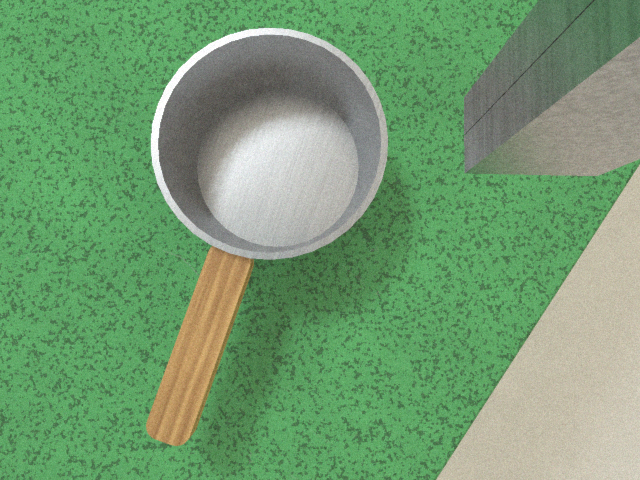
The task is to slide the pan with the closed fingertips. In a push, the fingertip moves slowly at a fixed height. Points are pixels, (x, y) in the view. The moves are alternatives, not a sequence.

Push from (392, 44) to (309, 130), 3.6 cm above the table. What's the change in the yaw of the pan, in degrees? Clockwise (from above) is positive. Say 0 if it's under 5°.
0

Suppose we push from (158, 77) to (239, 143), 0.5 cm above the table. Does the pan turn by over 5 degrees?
No.

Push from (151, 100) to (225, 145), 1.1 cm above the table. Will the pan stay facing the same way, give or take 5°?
Yes.

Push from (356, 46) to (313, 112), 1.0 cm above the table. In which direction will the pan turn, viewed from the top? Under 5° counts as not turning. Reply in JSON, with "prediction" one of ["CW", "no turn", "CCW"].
{"prediction": "no turn"}

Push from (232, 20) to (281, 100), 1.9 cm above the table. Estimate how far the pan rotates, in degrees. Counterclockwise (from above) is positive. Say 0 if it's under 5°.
-15

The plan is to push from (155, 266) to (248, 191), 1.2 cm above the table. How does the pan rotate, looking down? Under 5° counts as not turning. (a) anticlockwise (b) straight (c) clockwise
b

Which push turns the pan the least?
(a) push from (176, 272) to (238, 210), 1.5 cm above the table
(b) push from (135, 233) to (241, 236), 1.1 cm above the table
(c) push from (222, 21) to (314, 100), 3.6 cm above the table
(a)
